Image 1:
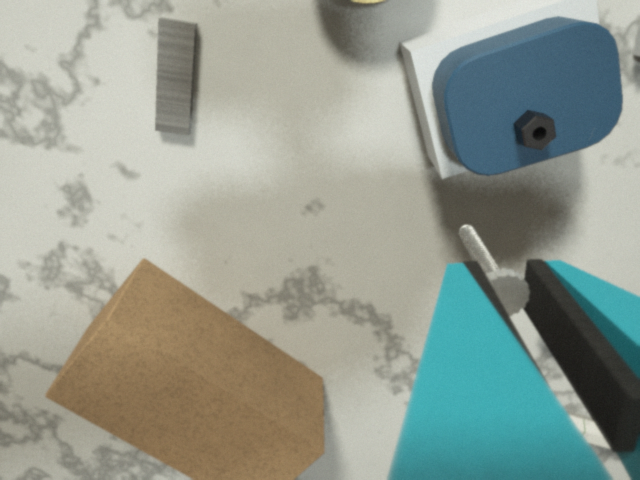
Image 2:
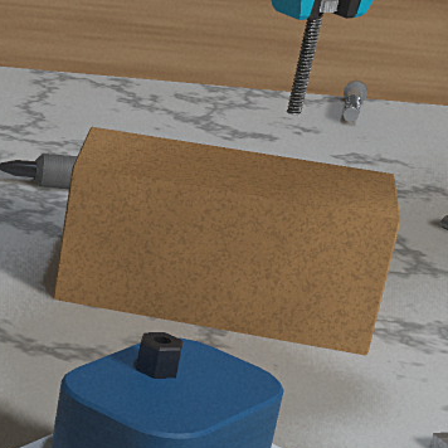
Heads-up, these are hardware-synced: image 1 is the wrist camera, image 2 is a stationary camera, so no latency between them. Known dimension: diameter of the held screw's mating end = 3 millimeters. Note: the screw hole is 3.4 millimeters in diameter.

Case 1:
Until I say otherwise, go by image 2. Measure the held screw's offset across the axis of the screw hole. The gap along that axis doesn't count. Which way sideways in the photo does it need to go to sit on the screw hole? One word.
left

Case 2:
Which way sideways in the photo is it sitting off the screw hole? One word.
right

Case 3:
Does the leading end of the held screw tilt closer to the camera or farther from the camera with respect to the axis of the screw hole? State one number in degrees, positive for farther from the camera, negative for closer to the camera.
1

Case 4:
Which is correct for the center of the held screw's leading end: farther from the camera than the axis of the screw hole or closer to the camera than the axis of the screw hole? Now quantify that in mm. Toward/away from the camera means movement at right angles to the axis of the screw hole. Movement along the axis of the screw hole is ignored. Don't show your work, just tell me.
23.2 mm farther

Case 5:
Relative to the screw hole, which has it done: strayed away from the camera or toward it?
away

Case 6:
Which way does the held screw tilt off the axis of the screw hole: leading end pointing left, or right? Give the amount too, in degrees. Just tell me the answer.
1° left

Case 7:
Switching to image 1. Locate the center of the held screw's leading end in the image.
(466, 231)

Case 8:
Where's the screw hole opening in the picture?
(539, 133)

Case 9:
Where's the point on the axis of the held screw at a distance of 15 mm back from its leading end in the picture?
(489, 270)

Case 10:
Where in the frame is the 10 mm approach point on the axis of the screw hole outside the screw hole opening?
(555, 145)

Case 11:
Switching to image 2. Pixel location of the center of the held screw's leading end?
(293, 113)

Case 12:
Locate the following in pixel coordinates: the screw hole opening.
(162, 340)

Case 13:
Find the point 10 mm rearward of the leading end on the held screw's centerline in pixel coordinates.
(304, 63)

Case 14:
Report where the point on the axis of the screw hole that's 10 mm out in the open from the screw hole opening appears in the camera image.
(170, 293)

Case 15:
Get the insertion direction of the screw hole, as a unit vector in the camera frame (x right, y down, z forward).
[-0.08, 0.90, 0.42]

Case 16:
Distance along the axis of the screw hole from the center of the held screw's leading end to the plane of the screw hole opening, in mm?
42.9 mm

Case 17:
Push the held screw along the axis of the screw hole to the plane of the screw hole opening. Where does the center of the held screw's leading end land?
(252, 311)

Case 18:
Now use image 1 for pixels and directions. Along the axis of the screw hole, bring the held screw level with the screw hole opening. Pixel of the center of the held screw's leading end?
(425, 160)
